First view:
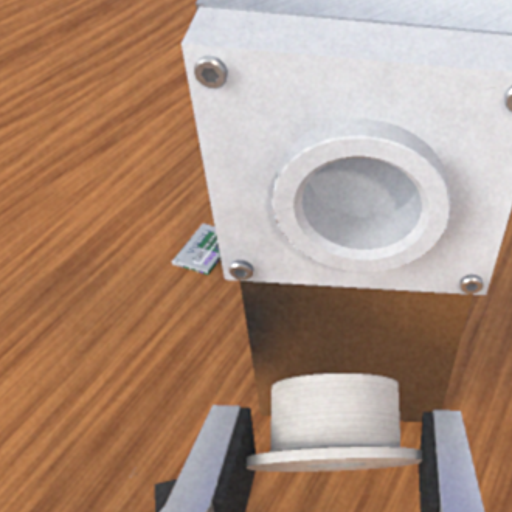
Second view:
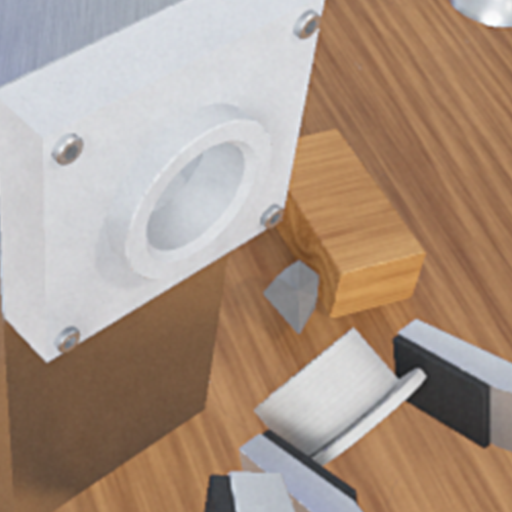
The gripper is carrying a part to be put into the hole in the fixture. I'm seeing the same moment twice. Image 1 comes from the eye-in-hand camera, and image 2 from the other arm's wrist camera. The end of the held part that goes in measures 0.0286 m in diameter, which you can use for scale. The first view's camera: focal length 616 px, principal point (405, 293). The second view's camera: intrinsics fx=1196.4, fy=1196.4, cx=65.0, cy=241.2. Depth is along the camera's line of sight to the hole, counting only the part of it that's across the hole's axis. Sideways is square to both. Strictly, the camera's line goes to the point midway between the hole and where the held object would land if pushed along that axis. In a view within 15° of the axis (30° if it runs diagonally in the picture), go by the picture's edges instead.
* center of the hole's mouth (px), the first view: (361, 212)
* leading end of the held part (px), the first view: (335, 386)
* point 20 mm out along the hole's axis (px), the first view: (358, 270)
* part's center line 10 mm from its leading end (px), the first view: (336, 431)
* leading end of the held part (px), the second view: (303, 369)
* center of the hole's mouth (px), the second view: (201, 202)
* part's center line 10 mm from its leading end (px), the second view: (333, 404)
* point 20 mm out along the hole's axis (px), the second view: (262, 254)
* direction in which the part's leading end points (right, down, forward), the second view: [-0.62, -0.76, 0.19]
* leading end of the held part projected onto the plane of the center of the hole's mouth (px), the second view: (184, 262)
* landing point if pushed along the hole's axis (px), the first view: (346, 261)
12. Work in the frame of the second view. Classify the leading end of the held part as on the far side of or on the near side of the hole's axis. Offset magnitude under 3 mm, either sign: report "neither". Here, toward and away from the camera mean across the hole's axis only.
far side
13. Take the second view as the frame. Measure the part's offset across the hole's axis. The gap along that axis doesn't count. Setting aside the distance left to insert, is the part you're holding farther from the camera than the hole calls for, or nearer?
Farther
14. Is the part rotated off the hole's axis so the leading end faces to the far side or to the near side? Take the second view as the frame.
near side
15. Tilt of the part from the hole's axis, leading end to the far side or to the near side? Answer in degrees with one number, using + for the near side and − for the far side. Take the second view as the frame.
21
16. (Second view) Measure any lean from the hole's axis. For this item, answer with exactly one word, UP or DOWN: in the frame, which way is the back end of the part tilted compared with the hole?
DOWN
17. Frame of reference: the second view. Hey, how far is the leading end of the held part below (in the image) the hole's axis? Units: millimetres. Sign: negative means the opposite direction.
13.2
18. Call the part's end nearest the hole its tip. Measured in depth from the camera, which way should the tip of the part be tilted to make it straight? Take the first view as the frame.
Away from the camera
